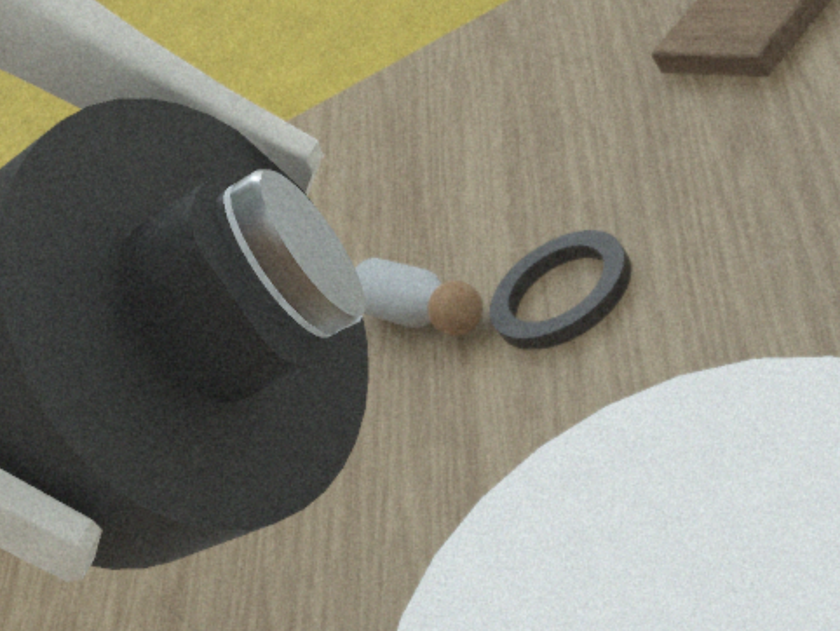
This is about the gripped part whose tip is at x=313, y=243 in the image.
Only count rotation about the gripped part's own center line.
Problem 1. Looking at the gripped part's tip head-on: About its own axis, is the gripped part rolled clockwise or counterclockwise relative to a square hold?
Clockwise
